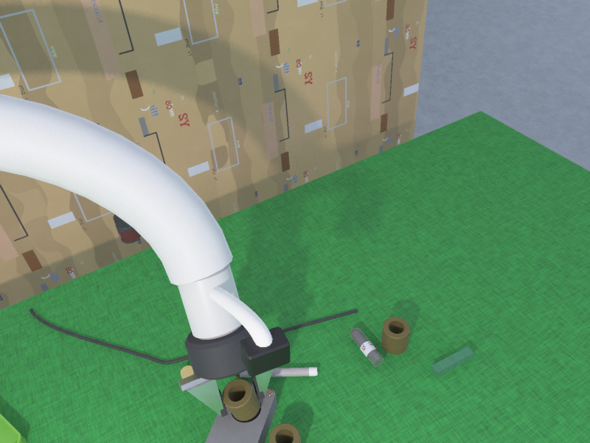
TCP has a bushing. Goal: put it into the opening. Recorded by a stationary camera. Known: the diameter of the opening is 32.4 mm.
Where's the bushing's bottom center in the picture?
[245, 406]
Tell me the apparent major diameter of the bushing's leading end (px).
31 px
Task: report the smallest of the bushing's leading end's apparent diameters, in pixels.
26 px
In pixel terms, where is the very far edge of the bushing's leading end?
[242, 392]
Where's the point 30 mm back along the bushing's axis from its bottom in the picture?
[237, 393]
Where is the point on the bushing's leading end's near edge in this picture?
[249, 419]
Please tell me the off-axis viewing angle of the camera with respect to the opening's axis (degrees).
30°
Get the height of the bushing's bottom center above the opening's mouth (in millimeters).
4.2 mm
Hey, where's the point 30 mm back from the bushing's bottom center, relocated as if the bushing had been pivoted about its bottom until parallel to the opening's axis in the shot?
[242, 390]
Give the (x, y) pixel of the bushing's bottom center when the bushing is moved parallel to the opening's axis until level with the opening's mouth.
[246, 408]
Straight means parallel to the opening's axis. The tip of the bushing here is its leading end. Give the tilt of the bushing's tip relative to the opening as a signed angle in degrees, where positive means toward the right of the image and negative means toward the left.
+10°
